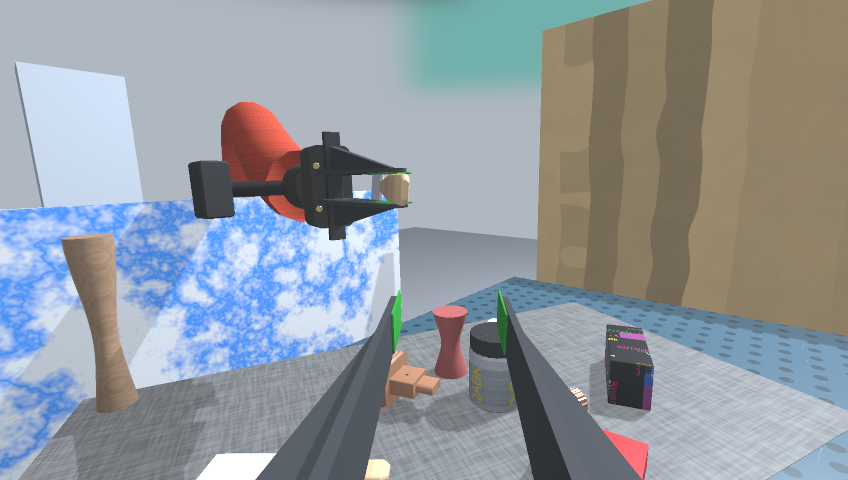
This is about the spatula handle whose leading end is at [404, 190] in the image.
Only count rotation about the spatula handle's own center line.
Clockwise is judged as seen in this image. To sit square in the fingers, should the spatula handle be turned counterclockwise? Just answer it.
yes

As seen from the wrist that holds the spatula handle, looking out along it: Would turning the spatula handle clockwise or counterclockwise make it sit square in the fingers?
clockwise

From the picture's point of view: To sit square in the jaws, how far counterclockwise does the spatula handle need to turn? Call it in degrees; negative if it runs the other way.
6.0
